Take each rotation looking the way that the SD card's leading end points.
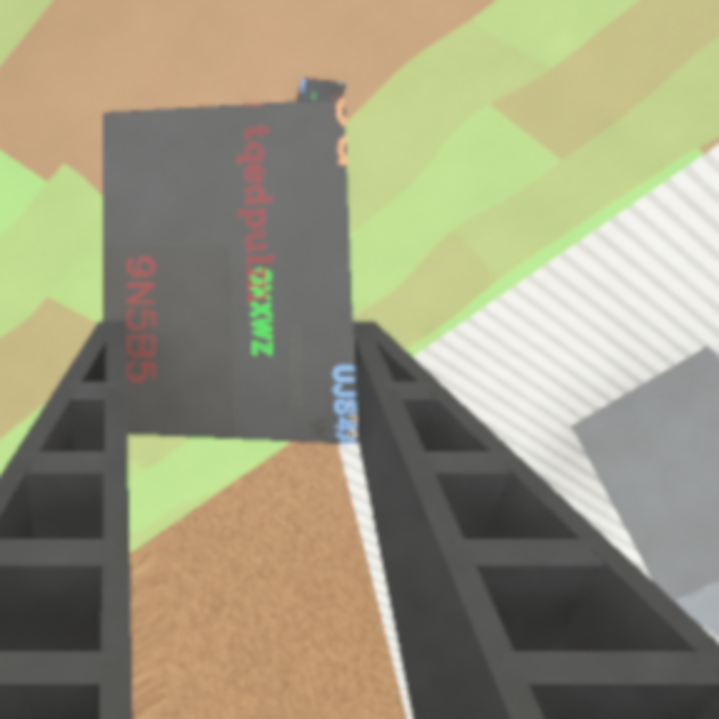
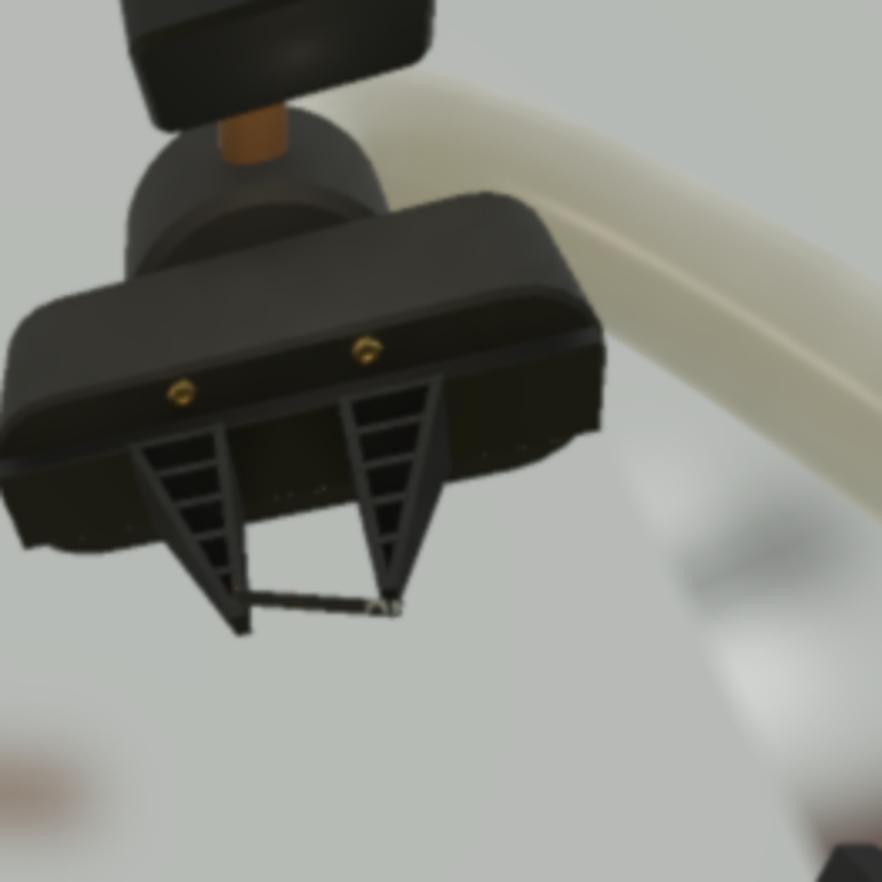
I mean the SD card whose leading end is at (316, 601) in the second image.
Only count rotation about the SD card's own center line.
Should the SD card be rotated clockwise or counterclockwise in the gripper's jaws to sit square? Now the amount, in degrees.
clockwise, 15°
